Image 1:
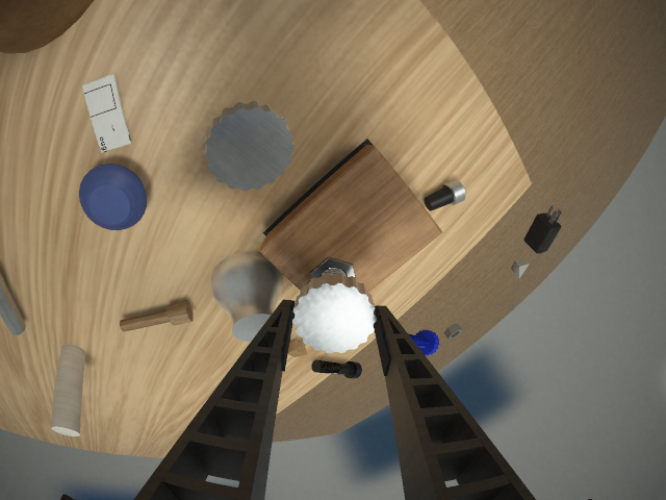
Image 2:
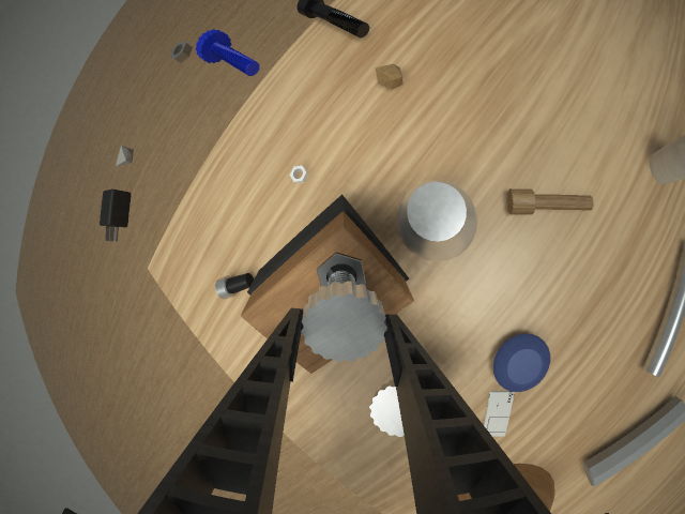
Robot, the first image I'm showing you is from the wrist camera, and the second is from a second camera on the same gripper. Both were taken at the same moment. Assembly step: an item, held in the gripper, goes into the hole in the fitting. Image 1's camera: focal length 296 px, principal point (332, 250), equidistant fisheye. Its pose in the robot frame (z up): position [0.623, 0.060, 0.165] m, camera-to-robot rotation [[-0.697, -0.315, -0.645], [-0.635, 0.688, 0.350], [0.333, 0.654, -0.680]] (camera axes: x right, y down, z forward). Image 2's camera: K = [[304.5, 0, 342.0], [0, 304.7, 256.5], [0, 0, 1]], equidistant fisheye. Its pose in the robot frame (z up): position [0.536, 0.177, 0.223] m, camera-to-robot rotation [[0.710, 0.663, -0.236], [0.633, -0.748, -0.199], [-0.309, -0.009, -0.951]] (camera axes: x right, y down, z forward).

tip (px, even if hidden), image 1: (334, 279)
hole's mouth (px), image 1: (333, 280)
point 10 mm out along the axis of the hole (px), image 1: (334, 289)
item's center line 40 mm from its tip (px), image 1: (334, 315)
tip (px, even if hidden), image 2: (341, 282)
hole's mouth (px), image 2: (341, 277)
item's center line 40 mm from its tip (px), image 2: (343, 324)
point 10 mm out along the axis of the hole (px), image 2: (341, 285)
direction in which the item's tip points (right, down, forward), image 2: [-0.03, -0.41, 0.91]
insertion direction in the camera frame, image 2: [-0.01, -0.37, 0.93]
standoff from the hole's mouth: 2 mm
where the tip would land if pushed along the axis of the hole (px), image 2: (341, 280)
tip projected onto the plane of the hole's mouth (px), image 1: (334, 278)

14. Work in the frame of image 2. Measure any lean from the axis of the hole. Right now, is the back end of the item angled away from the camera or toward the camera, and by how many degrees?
Away from the camera, 2.6 degrees

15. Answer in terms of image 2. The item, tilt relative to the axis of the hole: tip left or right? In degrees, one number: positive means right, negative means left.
-0.8
